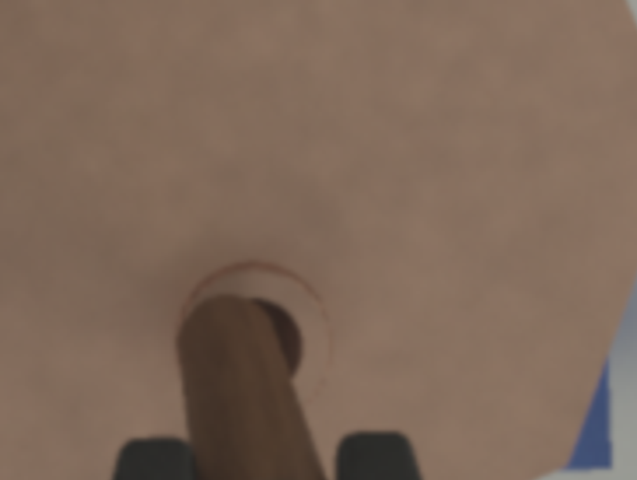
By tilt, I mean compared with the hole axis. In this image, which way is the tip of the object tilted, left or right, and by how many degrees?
Left, 3 degrees
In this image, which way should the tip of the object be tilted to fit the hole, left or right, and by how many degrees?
Right, 3 degrees
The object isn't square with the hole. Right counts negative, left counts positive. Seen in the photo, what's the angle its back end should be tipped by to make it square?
3°
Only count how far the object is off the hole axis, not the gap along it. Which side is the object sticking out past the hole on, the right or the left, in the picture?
left
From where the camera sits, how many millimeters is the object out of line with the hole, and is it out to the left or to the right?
3.6 mm, to the left
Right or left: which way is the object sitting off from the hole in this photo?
left
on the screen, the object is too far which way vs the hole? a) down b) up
b
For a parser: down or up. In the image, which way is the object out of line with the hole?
up
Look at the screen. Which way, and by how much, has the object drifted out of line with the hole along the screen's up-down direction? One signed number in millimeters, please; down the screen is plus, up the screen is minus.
-2.8 mm
